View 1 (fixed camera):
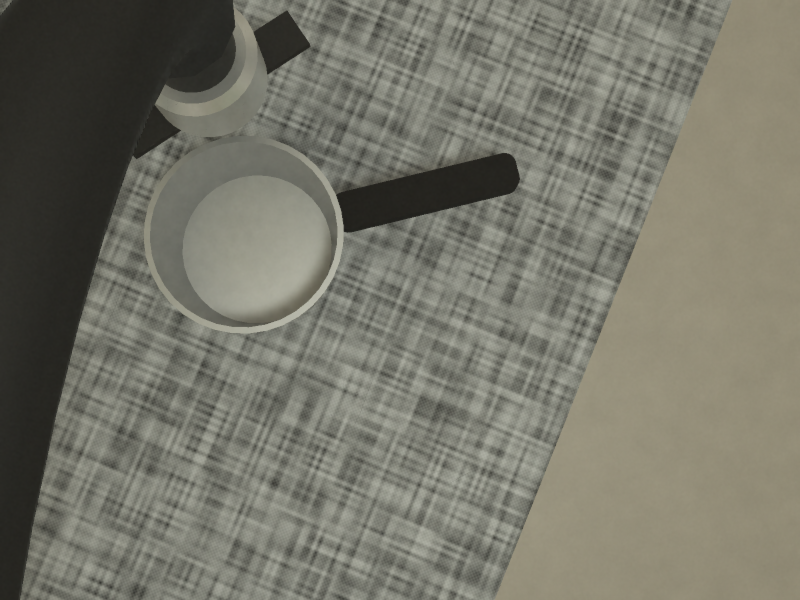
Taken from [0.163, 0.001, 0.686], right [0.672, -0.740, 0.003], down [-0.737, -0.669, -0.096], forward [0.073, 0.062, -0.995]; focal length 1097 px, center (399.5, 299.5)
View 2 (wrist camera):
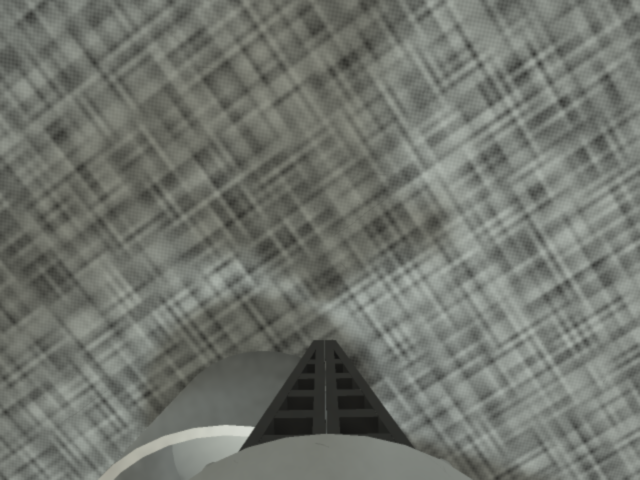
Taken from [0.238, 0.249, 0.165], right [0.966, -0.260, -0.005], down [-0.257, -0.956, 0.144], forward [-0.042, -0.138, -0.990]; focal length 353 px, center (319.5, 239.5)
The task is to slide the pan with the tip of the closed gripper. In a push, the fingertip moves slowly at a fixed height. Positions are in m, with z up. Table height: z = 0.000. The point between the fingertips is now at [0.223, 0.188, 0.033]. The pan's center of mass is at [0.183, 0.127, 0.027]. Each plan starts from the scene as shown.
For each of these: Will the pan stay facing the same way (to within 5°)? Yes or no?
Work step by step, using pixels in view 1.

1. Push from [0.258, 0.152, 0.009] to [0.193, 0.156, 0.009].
Center of mass: [264, 240]
Path: [320, 130] to [244, 201]
Looking along the push, its line passes 0.030 m right of the center of mass.
Pushing on the right turns it counterclockwise.
Answer: No

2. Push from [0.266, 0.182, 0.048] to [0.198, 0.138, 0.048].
Center of mass: [264, 240]
Path: [287, 72] to [264, 204]
The line of the push goes through the center of mass.
That leaves almost no lever to turn it.
Answer: Yes
